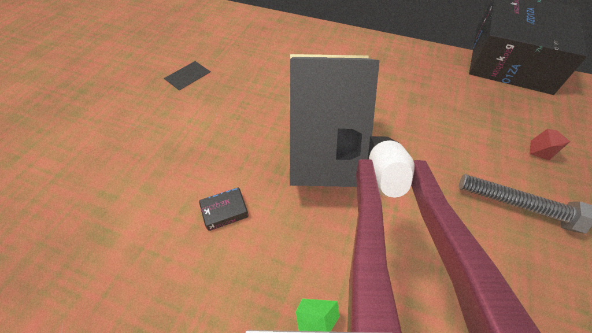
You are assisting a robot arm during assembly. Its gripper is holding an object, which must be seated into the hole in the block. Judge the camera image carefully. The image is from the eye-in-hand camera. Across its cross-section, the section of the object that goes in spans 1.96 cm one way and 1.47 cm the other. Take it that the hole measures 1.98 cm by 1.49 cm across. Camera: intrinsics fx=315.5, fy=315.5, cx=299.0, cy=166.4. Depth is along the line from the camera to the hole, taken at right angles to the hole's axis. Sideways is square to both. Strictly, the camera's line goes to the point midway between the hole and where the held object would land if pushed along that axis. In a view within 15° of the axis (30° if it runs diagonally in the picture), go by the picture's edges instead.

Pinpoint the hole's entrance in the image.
(349, 144)
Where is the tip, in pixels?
(382, 154)
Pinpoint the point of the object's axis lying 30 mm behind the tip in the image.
(395, 179)
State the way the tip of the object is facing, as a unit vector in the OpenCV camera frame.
[0.05, -0.39, 0.92]
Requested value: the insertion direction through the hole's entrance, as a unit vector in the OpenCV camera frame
[0.01, -0.35, 0.94]
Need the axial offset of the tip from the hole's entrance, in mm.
30.2 mm
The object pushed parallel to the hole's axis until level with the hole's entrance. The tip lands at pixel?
(370, 138)
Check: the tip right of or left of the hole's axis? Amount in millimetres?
Right, 12.9 mm
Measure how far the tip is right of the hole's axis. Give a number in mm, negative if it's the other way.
12.9
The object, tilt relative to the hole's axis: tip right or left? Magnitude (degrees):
Right, 3 degrees
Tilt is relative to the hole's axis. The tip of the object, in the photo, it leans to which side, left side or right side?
right
